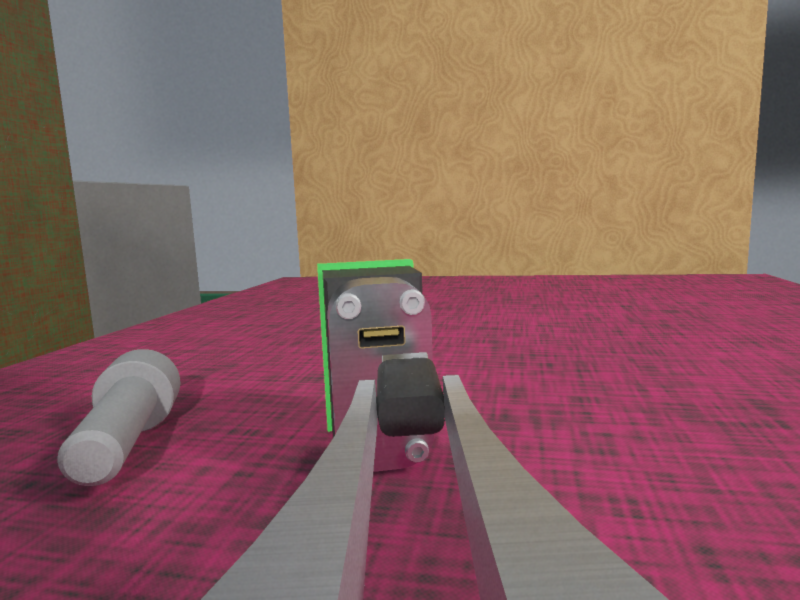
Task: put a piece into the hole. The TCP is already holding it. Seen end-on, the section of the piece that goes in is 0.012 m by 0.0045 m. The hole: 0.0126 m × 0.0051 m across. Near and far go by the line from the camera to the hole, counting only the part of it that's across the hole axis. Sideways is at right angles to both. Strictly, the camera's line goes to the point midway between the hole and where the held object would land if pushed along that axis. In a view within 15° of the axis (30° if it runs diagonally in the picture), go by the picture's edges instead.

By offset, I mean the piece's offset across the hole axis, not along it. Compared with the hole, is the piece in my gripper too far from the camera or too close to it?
It's too far from the camera.
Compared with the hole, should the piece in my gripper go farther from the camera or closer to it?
It should go closer to the camera.
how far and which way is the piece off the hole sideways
2 mm right
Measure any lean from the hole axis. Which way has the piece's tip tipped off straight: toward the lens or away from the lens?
Away from the lens, by 4°.
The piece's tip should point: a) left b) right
a
